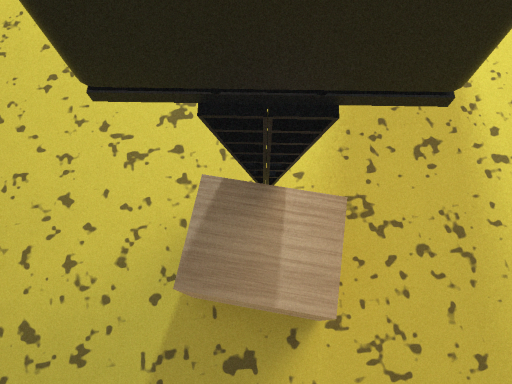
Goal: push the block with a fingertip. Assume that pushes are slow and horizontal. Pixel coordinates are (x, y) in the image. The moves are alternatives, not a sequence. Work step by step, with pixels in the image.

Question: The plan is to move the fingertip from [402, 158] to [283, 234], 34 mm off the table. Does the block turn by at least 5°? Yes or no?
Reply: Center of mass: [263, 251]
The line of the push goes through the center of mass.
The fingertip meets that side 47° from head-on, so it slides along it, and the force ends up left of the center of mass.
That turns it clockwise.
Answer: Yes

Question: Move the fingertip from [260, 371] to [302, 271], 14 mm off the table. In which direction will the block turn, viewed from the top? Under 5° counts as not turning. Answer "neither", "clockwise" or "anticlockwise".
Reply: Center of mass: [263, 251]
Looking along the push, its line passes 22 mm right of the center of mass.
Pushing on the right turns it counterclockwise.
Answer: anticlockwise
